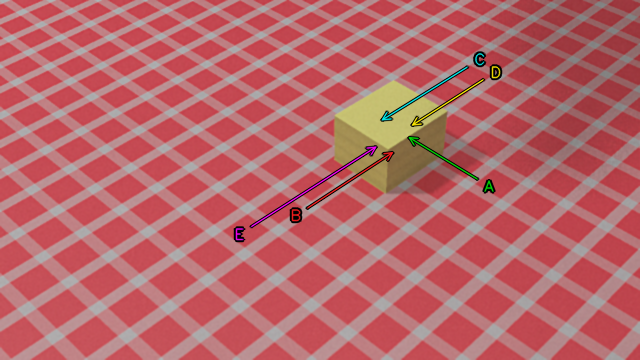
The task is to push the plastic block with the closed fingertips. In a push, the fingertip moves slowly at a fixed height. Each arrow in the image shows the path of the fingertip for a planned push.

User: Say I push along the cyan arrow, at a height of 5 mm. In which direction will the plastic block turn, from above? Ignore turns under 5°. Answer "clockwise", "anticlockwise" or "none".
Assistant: anticlockwise
